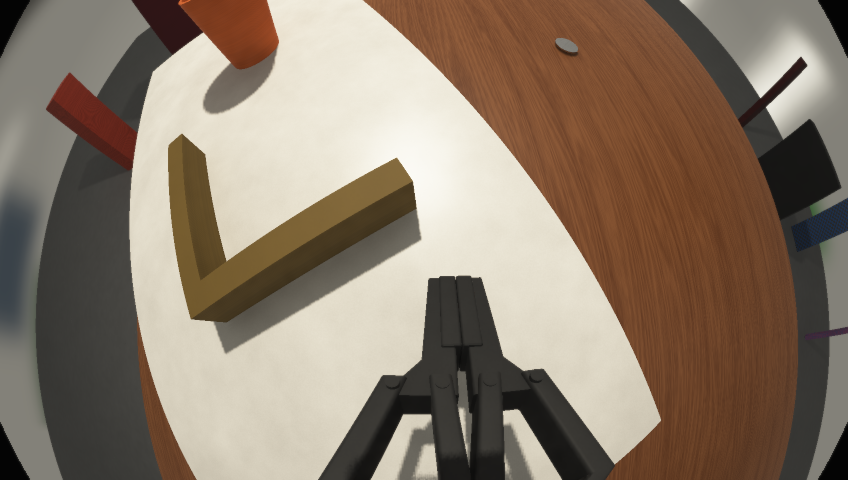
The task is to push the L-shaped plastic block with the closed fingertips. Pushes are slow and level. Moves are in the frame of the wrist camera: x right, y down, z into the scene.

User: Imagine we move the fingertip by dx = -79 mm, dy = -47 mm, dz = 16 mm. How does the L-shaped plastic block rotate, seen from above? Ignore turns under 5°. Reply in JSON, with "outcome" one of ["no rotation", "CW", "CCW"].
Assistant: {"outcome": "CCW"}

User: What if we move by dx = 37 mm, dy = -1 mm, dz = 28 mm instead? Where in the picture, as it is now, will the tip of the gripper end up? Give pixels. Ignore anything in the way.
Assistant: (513, 279)

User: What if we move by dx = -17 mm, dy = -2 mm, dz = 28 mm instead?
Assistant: (418, 278)
